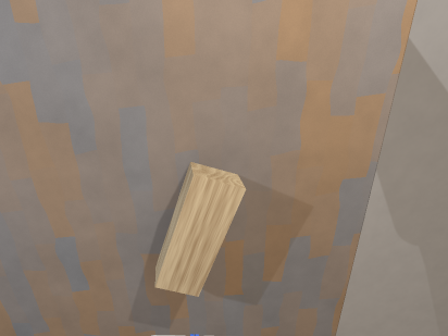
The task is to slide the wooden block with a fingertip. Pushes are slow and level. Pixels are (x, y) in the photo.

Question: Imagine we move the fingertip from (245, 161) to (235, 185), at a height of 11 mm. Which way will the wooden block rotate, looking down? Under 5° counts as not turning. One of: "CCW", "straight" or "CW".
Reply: straight
